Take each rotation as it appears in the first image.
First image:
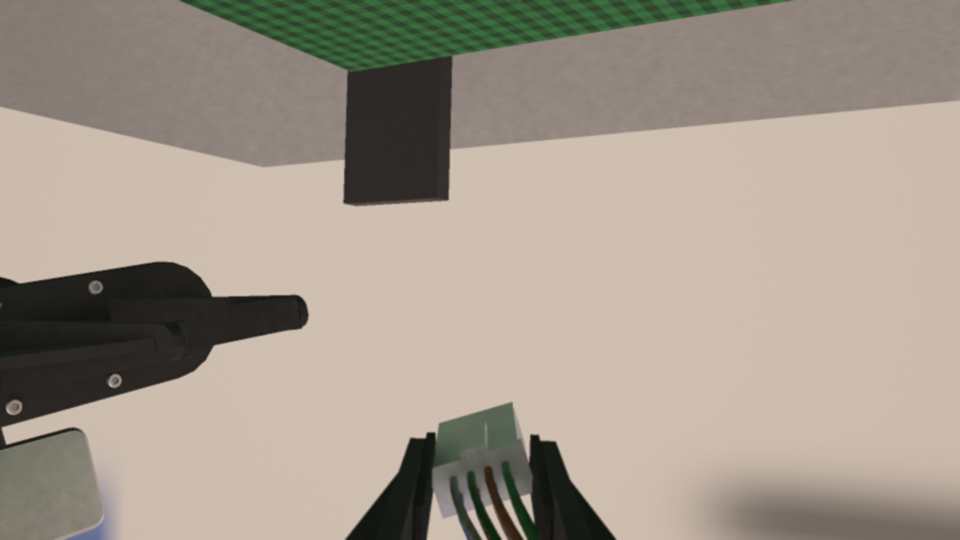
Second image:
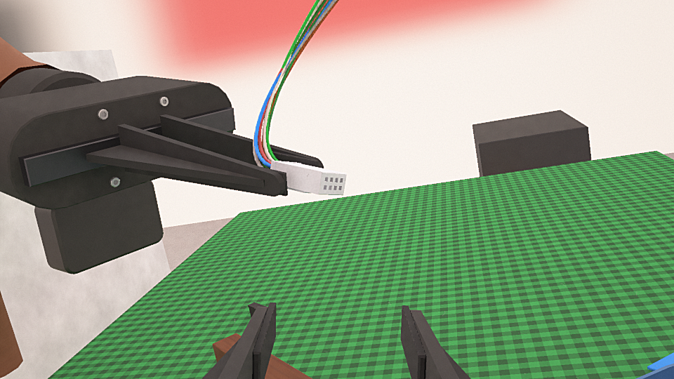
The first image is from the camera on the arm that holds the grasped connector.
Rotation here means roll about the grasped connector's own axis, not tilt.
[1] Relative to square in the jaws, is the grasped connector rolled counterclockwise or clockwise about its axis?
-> Counterclockwise
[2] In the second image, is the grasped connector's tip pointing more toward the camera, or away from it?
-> Toward
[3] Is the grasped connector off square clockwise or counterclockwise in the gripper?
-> Counterclockwise
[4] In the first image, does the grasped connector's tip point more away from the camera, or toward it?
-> Away
